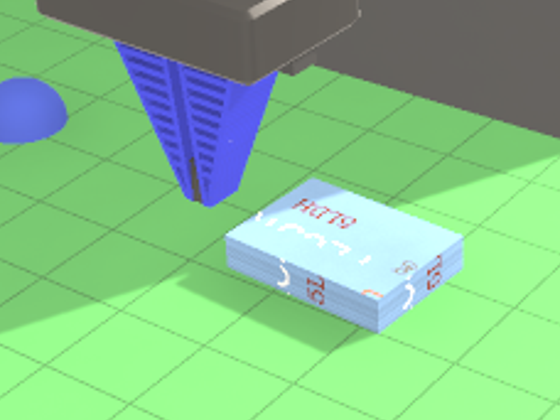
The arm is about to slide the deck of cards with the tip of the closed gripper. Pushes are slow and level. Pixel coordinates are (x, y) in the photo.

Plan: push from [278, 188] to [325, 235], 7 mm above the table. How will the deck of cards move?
It slides along with almost no turn.
